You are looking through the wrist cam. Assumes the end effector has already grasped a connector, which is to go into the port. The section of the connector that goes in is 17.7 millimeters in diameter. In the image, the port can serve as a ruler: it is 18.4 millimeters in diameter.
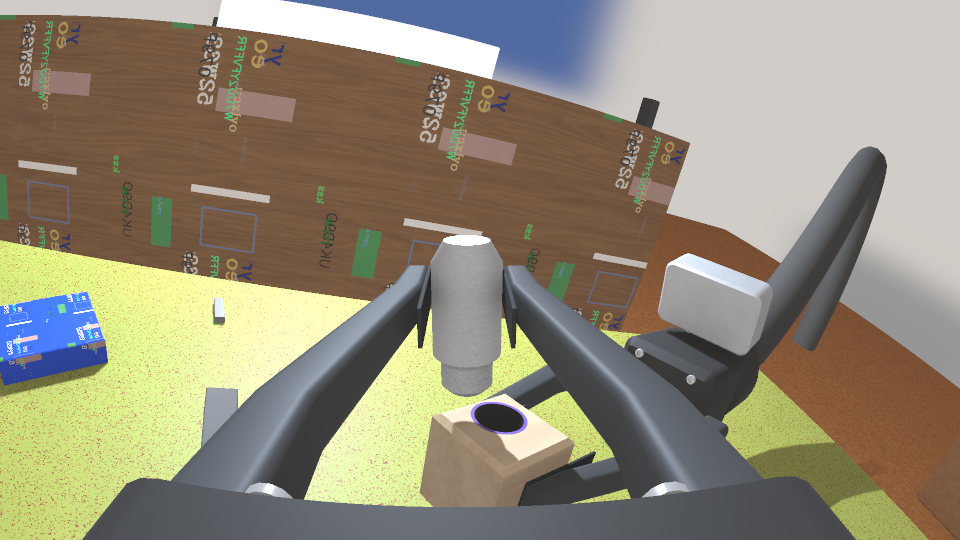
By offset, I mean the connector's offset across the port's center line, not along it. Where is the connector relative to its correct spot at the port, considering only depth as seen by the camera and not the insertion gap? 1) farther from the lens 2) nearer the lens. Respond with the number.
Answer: 2
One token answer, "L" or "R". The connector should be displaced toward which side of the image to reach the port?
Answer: R
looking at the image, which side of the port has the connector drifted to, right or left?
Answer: left
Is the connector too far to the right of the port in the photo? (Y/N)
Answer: N
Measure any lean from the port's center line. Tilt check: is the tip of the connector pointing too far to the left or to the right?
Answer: right
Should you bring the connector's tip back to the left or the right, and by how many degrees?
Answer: The left, 10°
